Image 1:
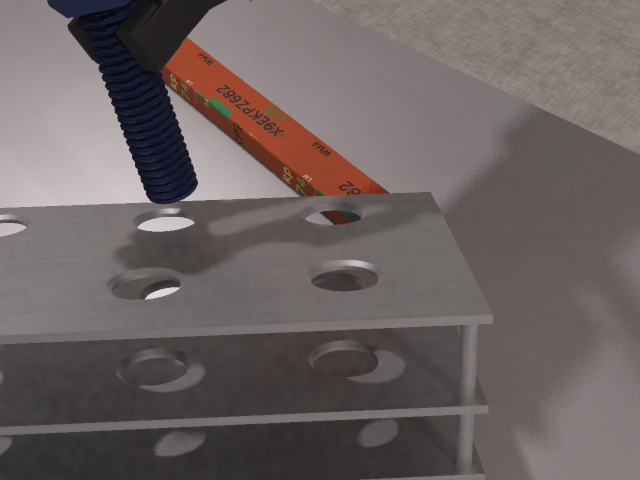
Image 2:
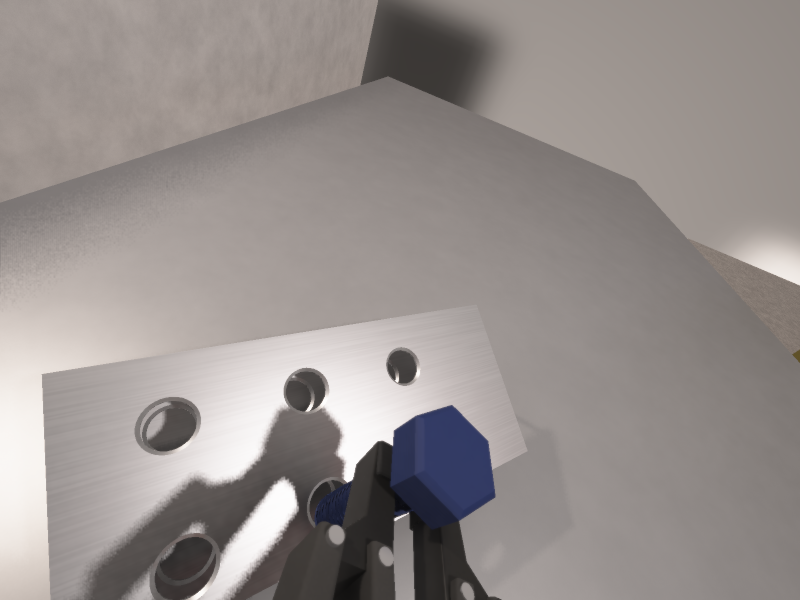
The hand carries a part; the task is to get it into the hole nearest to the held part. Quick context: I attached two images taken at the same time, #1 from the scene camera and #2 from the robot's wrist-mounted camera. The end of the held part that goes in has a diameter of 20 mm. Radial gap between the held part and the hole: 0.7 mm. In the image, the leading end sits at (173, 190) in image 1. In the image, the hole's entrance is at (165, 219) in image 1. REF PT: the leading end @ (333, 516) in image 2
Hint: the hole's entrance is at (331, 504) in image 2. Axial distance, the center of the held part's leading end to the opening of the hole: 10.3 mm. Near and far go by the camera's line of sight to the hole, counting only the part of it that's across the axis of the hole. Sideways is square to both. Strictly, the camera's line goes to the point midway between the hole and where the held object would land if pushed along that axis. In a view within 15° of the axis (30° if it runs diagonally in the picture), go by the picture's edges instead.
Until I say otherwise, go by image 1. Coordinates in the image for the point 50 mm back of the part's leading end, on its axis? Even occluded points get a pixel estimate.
(129, 68)
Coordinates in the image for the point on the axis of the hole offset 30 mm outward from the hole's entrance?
(158, 140)
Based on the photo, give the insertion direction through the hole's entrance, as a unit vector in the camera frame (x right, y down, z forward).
[0.02, 0.93, 0.36]
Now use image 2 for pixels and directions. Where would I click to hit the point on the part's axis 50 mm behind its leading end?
(389, 489)
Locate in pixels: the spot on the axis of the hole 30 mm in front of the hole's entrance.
(353, 511)
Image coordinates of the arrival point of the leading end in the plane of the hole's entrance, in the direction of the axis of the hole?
(326, 514)
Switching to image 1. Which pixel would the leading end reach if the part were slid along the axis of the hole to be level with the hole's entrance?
(175, 216)
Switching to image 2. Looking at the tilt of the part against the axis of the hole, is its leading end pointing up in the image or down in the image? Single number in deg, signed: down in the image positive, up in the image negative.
17.9
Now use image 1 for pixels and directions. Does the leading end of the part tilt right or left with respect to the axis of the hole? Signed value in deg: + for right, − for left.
12.9
